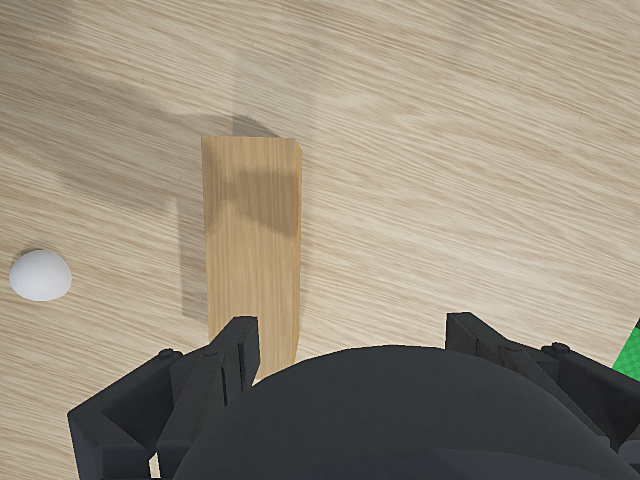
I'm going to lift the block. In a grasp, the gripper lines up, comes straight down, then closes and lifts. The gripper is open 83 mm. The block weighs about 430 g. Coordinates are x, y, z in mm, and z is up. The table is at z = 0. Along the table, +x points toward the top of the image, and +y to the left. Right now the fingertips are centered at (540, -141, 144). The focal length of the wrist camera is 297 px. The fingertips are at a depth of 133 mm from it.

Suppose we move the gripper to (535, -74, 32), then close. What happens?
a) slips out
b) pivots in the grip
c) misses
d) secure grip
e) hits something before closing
d

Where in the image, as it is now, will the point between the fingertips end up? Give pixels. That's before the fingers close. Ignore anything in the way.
(258, 276)
